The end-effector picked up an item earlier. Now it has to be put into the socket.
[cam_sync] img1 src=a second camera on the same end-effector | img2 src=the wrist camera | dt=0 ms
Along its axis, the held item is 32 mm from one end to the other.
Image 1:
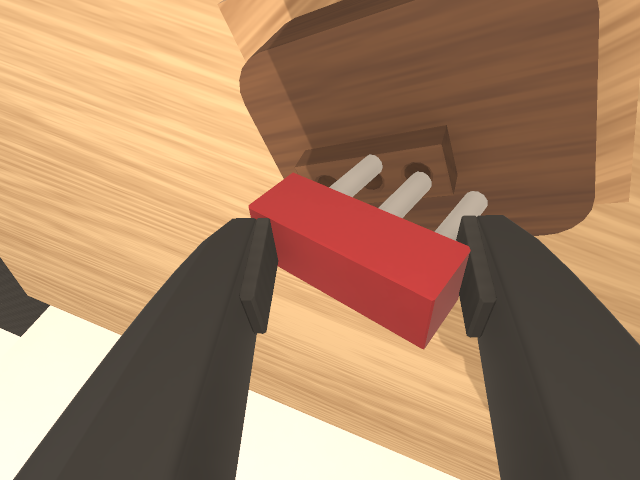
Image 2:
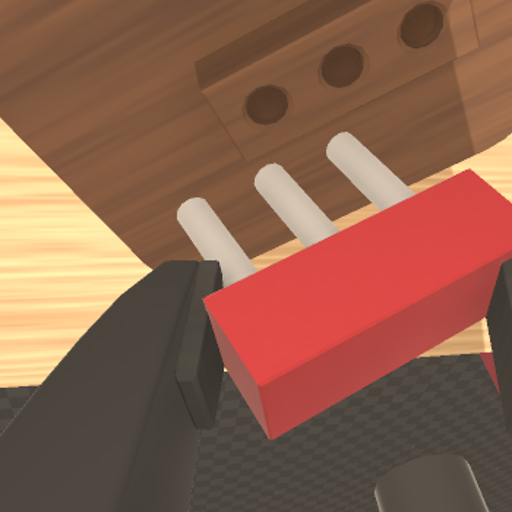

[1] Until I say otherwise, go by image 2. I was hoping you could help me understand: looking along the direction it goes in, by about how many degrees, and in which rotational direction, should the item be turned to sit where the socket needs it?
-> 19° counterclockwise

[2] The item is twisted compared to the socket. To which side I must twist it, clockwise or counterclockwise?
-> Counterclockwise

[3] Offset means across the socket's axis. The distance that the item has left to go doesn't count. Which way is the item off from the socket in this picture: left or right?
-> left

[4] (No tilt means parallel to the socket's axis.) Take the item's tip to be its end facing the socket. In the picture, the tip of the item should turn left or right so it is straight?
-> right

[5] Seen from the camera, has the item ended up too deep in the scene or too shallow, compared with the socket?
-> Too deep

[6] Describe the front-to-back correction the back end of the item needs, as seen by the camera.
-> Leaning toward the camera
